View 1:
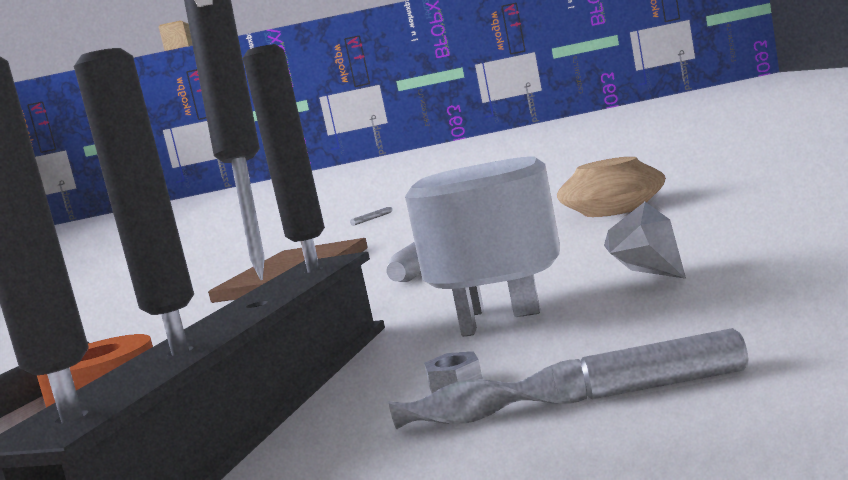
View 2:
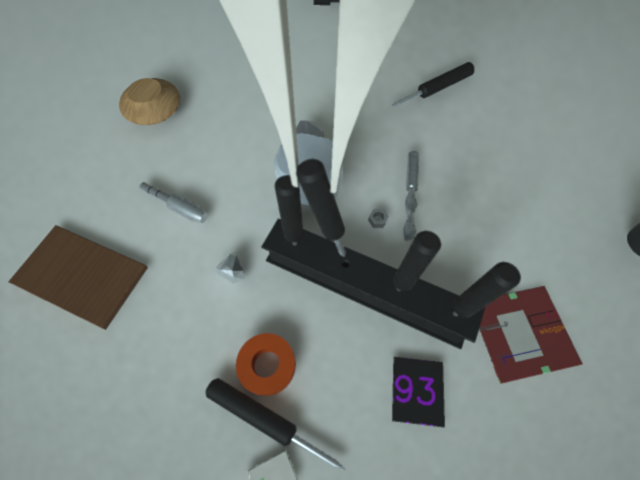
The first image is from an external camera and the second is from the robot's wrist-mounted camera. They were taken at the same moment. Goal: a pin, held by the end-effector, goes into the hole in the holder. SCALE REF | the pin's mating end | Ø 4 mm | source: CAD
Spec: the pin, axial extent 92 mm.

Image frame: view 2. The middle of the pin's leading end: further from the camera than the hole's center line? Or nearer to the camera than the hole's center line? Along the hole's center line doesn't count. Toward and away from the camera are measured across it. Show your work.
View 2: tip at (344, 256), hole at (345, 264)
View 1: tip at (261, 280), hole at (256, 304)
Let g be the gap along the axis, d the offset away from view 2's camera, and s the offset to the right in view 2
s ≈ -1.7 mm
In view 2 it looks 4.4 mm out along the axis: 0.37 g + 0.93 d + 0.01 s = 4.4
In view 1 it looks 6.0 mm out along the axis: 0.98 g - 0.06 d - 0.19 s = 6.0
Solving: g = 5.9 mm, d = 2.4 mm
Final answer: Further
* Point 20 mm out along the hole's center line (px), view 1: (239, 232)
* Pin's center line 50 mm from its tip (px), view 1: (226, 100)
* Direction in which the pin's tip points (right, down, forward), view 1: [0.20, 0.98, -0.06]
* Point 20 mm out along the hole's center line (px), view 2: (347, 251)
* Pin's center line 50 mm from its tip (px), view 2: (328, 217)
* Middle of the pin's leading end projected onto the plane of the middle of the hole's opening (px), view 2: (343, 260)
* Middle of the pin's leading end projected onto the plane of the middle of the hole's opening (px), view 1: (266, 301)
